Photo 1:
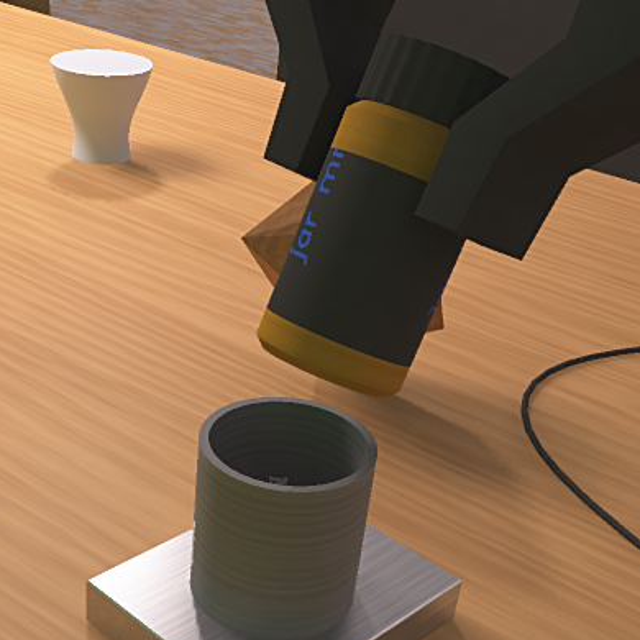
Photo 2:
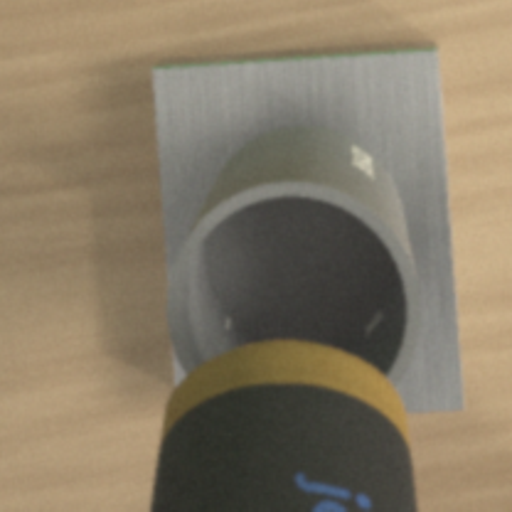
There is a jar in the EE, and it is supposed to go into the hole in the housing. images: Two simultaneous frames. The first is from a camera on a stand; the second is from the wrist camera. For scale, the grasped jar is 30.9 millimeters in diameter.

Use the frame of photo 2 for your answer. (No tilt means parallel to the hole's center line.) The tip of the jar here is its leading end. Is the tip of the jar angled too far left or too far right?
Too far left

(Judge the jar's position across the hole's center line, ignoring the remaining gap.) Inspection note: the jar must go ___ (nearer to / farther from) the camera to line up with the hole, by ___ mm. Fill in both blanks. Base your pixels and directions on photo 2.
Nearer to, 7.6 mm

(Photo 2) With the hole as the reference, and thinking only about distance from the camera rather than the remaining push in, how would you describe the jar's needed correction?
Closer to the camera

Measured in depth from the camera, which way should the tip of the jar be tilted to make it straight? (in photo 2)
Away from the camera
